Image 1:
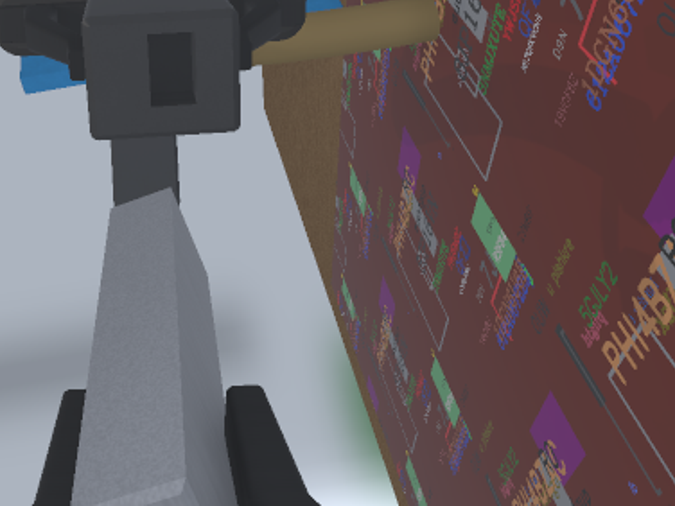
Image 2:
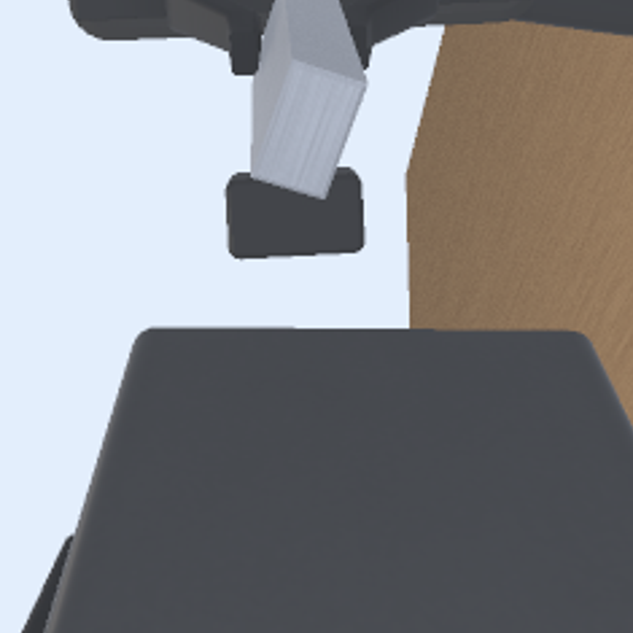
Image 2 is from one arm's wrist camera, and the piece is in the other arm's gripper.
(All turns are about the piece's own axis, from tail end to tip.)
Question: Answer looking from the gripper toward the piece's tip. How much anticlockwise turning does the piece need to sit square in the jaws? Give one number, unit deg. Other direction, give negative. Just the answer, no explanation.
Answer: -21.9

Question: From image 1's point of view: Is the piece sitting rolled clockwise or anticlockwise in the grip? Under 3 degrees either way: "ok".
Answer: Anticlockwise

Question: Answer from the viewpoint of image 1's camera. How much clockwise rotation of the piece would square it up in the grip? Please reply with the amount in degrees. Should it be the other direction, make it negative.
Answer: 21.9
